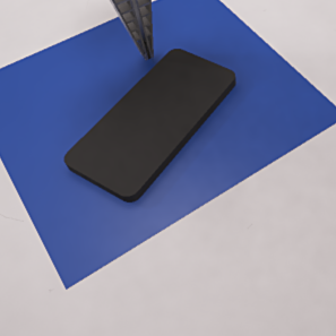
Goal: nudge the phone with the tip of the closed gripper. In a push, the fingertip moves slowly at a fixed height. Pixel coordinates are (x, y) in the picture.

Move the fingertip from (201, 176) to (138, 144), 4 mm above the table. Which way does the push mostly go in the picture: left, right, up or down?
left

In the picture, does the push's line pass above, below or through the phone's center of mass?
Below it

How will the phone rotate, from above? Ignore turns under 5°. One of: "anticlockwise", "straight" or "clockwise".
clockwise
